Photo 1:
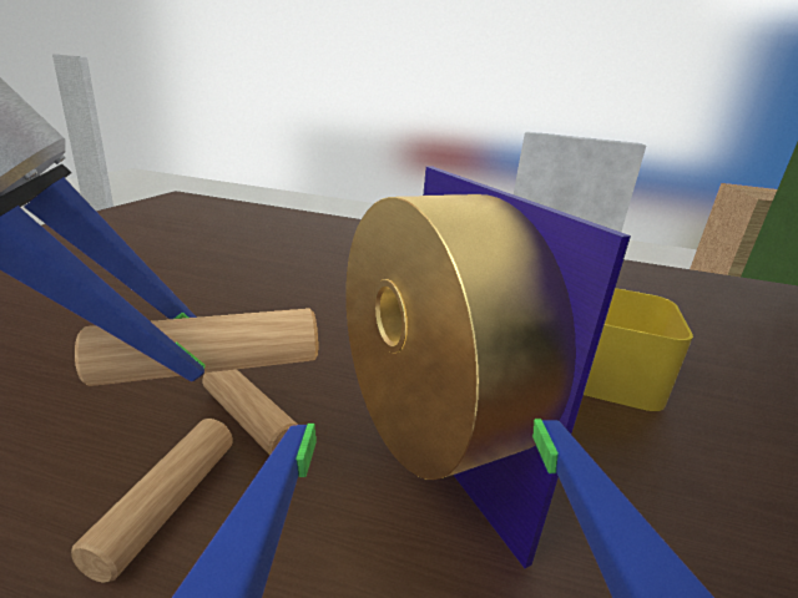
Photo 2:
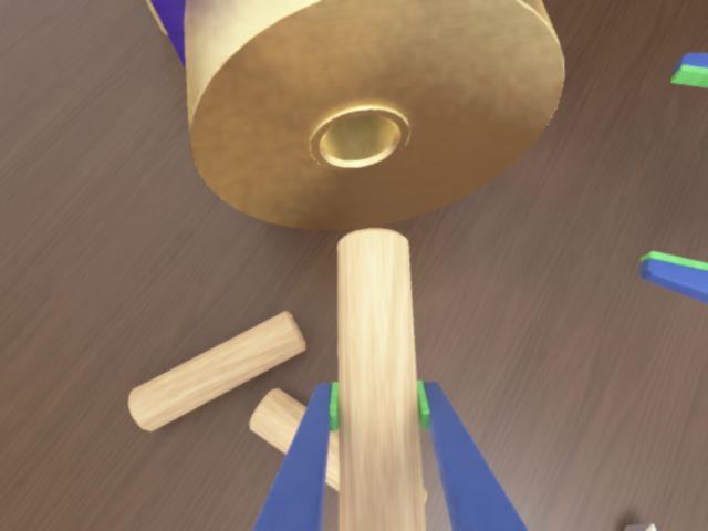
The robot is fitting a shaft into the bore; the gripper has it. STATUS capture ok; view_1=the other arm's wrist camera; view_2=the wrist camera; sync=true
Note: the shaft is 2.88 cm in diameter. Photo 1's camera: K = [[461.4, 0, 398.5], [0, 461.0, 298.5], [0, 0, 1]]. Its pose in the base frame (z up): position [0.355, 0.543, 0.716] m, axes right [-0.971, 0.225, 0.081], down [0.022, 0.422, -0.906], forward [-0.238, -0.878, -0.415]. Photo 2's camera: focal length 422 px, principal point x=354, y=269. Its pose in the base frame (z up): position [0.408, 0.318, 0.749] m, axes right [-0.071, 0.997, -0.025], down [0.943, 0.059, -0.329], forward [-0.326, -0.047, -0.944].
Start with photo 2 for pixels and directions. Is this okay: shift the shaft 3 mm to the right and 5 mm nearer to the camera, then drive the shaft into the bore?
No. Swing the shaft's rear end 9° to the right, pivoting on its tip. Then make that move, and guide it straight in.
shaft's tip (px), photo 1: x=314, y=333
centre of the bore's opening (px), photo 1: x=388, y=316
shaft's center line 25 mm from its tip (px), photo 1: x=267, y=338
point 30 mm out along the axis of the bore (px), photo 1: x=339, y=323
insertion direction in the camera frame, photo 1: [0.89, -0.12, 0.44]
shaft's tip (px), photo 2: x=372, y=240
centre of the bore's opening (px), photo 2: x=360, y=143
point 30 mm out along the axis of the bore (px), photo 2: x=372, y=204
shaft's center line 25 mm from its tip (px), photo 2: x=374, y=299
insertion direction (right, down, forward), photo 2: [-0.16, -0.93, 0.33]
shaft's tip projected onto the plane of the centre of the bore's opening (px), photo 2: x=355, y=151
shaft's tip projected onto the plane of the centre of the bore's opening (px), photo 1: x=385, y=322
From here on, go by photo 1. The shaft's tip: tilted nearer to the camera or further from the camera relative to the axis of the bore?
nearer
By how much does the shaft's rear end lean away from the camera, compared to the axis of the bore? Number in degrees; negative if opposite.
8
